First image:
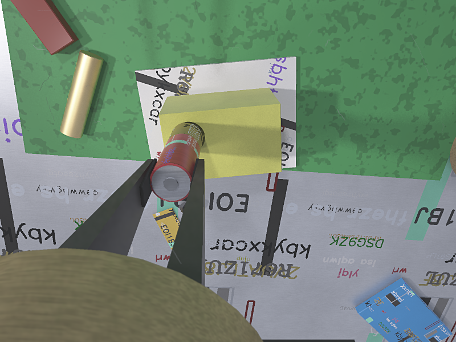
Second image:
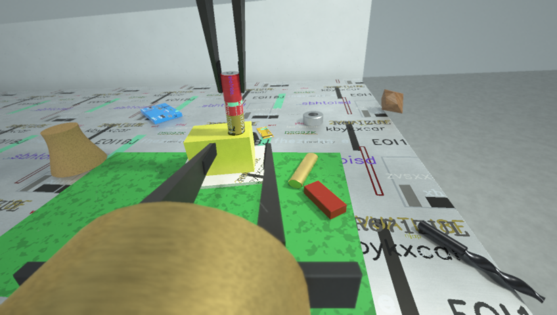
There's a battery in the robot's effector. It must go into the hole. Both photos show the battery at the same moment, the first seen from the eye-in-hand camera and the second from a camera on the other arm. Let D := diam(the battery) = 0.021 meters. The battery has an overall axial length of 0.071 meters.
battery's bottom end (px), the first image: [187, 137]
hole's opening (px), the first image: [188, 137]
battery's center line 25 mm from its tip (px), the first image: [182, 150]
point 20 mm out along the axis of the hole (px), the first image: [187, 148]
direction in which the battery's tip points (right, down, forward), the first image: [0.00, -0.41, 0.91]
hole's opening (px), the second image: [236, 131]
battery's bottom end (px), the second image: [236, 130]
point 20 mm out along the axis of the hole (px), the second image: [233, 117]
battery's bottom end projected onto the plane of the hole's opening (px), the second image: [237, 132]
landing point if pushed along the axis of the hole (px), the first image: [187, 136]
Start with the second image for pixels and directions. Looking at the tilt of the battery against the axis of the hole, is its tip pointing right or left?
left
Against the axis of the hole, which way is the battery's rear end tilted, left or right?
right
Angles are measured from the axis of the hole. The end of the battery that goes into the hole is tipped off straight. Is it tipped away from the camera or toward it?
away
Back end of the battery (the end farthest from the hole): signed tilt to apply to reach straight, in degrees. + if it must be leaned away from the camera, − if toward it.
2°
